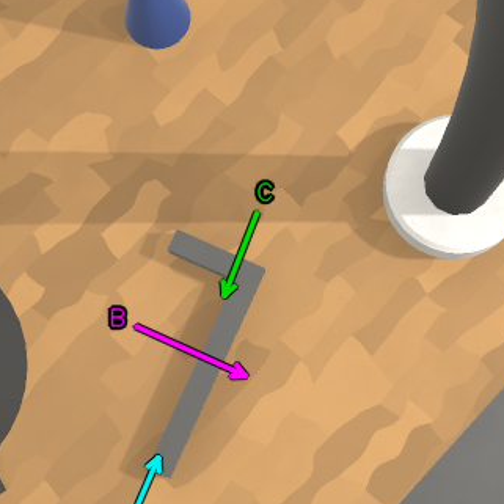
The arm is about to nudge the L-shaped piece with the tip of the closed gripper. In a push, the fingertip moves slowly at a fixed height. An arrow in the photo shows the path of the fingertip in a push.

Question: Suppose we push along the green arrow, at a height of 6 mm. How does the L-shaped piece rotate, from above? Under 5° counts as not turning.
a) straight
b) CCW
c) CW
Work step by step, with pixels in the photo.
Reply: The push goes from [257, 213] to [224, 295].
In the photo, it goes mostly down.
The center of mass is at [207, 340].
The push's line passes through the center of mass.
Pushing down, through the center of mass, slides it with almost no turn.
Answer: a
